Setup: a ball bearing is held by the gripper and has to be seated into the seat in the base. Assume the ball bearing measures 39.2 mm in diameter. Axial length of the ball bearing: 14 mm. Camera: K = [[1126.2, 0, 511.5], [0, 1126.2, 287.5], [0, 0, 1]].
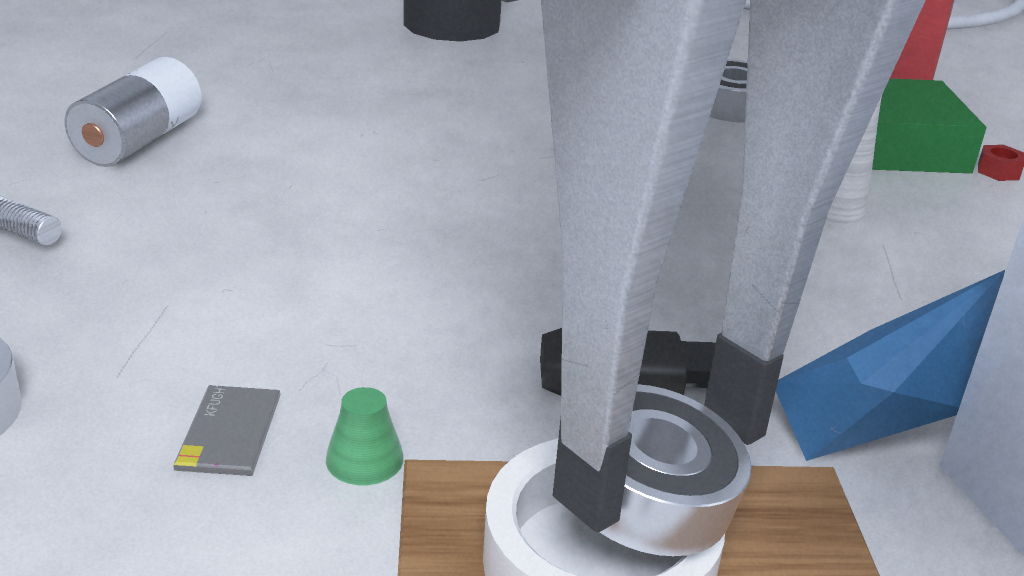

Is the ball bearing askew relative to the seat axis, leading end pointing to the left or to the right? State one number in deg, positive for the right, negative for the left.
-9.7

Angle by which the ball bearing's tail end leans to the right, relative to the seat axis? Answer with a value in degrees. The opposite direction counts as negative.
9.7

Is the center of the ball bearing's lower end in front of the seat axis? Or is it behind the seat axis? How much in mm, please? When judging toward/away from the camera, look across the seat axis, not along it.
Behind, 3.3 mm
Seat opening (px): (605, 511)
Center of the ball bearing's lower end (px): (644, 489)
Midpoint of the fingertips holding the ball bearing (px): (663, 464)
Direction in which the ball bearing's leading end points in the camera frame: [-0.23, 0.82, 0.52]
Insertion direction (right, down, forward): [-0.06, 0.85, 0.53]
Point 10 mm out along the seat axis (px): (610, 477)
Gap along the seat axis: 5.4 mm
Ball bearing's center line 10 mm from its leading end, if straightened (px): (650, 455)
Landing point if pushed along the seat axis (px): (641, 508)
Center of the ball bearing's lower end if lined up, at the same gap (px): (607, 493)
